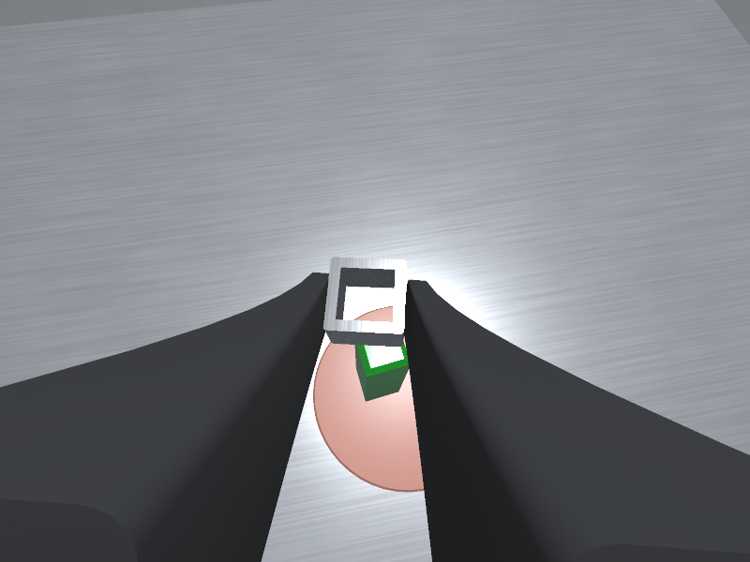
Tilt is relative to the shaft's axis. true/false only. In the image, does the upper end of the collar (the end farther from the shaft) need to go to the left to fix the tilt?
false
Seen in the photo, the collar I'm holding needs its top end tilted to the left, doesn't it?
No
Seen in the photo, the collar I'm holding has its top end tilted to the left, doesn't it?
Yes
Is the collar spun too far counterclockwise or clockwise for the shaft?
Clockwise
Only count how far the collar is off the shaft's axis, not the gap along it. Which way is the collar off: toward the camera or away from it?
Away from the camera, 8 mm.
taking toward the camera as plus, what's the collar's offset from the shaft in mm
-8 mm
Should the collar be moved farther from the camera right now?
No
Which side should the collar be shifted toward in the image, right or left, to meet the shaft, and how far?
Right, 6 mm
